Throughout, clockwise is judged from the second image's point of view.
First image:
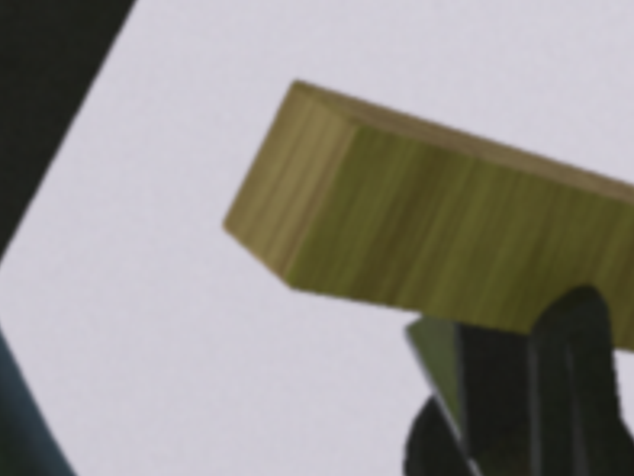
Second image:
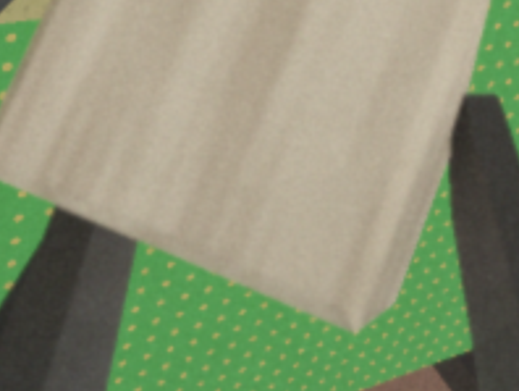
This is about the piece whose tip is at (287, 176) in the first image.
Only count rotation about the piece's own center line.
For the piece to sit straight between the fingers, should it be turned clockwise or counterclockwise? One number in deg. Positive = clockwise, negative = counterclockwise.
-21
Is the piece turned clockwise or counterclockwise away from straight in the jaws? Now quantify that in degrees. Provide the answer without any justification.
clockwise, 21°
